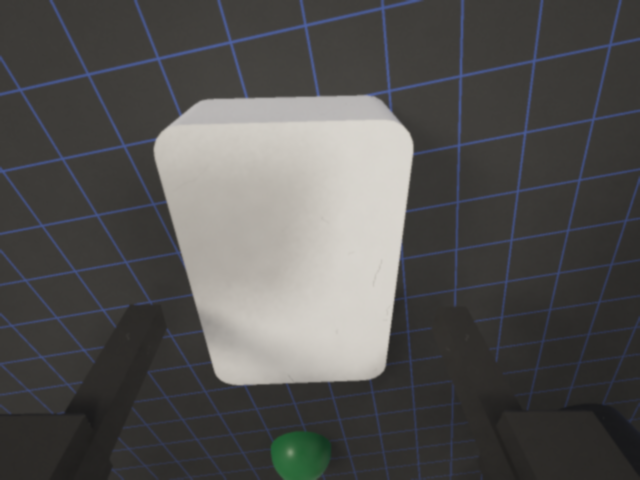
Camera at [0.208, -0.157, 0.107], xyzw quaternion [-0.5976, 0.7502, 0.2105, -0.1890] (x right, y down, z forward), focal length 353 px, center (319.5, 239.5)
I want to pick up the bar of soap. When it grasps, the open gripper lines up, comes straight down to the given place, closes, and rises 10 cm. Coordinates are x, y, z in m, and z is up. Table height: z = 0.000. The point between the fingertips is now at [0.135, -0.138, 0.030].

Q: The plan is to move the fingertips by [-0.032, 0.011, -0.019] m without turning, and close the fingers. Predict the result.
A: It's held firmly, and lifts cleanly.
